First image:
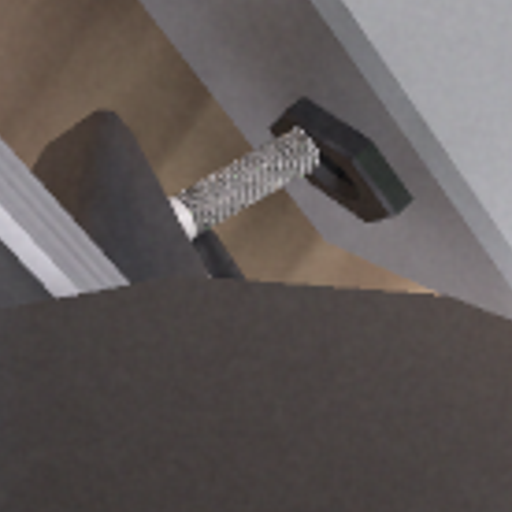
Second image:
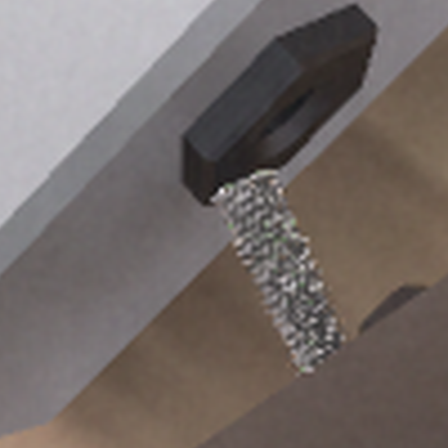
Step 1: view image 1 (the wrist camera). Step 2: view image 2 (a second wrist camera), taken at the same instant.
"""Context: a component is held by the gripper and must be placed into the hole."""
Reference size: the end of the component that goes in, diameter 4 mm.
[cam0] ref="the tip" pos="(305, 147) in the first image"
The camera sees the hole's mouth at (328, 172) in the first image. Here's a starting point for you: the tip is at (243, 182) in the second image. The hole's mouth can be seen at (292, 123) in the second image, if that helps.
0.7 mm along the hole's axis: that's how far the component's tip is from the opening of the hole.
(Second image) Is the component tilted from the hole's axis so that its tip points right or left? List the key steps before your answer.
Tip at (243, 182)
10 mm back along its center line: (316, 342)
If it were straight, that would be at (359, 313)
The difference has a component of 51.9 px left
At about 17.78 px/mm, that's 51.9 / 17.78 = 2.9 mm
Its back end leans asin(2.9 / 10) = 17° that way, so its tip points right
Final answer: Right
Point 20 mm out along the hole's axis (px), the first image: (167, 332)
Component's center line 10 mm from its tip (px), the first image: (207, 203)
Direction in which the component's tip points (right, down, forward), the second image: [-0.42, -0.91, 0.06]
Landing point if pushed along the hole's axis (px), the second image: (235, 173)
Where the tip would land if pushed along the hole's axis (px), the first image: (311, 142)
